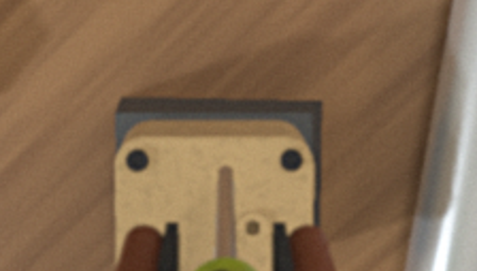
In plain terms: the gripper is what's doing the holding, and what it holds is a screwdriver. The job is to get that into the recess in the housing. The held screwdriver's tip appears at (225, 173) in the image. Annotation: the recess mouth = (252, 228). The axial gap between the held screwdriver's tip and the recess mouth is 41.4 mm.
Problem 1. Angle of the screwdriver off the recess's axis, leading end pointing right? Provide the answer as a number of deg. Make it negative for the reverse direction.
1

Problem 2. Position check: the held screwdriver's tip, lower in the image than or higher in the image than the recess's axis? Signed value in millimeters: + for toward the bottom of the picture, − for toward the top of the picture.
-20.9

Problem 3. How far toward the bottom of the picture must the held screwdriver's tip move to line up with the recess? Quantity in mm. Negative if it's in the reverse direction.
20.9

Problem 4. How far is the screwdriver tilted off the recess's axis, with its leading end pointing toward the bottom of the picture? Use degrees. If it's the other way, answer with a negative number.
-4

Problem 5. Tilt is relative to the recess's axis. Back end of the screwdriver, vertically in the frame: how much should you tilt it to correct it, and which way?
4°, up

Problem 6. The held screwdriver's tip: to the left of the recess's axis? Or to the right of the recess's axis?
left

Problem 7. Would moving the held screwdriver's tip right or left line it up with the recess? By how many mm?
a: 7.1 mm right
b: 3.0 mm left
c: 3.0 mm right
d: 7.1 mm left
a

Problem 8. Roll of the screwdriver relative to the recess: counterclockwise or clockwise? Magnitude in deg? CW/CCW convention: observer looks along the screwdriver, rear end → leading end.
Unclear from this view: probably between 30° clockwise and 5° counterclockwise. I'd look again from closer, or from another side.

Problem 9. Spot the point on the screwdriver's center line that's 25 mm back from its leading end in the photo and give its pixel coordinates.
(225, 207)

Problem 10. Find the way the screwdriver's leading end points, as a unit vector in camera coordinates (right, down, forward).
[0.00, -0.25, 0.97]

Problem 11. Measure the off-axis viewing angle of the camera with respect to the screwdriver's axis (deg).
14

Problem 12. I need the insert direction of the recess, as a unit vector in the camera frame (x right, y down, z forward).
[-0.01, -0.19, 0.98]

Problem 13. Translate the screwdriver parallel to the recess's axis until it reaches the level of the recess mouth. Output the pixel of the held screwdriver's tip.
(223, 141)

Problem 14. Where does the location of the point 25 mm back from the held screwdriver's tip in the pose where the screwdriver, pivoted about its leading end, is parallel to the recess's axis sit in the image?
(227, 198)

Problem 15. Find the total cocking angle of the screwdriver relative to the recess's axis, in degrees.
4
